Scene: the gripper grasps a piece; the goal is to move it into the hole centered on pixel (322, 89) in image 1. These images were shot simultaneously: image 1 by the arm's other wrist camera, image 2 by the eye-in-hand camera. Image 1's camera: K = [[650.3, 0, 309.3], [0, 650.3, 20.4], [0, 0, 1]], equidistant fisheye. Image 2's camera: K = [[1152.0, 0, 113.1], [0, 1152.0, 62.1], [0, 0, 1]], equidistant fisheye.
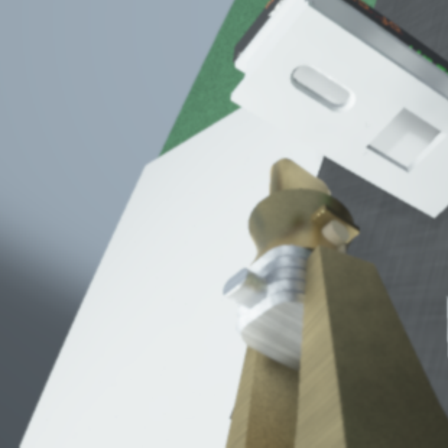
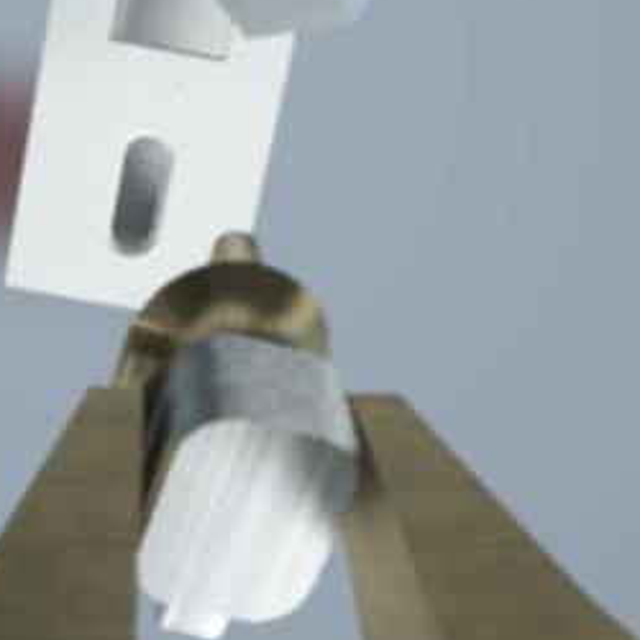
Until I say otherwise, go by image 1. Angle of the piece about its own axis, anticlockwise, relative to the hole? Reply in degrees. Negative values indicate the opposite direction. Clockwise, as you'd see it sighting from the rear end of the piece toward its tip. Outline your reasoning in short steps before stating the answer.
Across its tip, its midline runs from [277, 160] to [323, 192]
Matched to the hole, that would run from [275, 162] to [325, 191]
So it's rolled about 5° clockwise
Answer: -5
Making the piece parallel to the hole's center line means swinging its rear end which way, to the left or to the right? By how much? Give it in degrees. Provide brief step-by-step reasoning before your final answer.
Tip at [300, 177]
30 mm back along its center line: [301, 258]
If it were straight, that would be at [304, 260]
The difference has a component of 2.9 px to the left
At about 4.51 px/mm, that's 2.9 / 4.51 = 0.6 mm
Its rear end leans asin(0.6 / 30) = 1° that way, so its tip points to the right
Answer: 1° right
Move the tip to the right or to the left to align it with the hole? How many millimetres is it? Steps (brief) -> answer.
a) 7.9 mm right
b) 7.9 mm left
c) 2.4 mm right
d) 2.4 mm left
Tip at [300, 177], hole at [322, 89]
Gap along the axis ≈ 29.1 mm
Pushed straight in, it lands at [297, 115]
Its miss has a component of 27.0 px to the left
Scale that way ≈ 3.42 px/mm
Offset = 27.0 / 3.42 = 7.9 mm
Answer: a
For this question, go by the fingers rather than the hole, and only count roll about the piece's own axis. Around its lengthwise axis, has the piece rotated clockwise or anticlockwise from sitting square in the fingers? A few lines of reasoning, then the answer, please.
Across its tip, its midline runs from [277, 160] to [323, 192]
Square in the fingers, that would run from [273, 165] to [327, 188]
So it's rolled about 14° clockwise
Answer: Clockwise
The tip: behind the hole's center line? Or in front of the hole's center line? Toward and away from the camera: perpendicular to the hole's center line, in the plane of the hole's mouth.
Behind
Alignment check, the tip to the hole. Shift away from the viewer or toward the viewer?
Toward
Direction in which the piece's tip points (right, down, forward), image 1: [-0.02, -0.41, 0.91]
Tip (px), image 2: [220, 284]
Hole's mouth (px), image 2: [138, 195]
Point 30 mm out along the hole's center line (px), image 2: [135, 270]
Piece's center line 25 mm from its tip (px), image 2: [230, 377]
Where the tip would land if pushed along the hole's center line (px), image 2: [210, 210]
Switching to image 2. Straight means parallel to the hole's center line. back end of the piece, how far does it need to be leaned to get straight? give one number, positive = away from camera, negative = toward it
-2°
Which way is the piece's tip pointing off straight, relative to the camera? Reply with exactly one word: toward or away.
toward
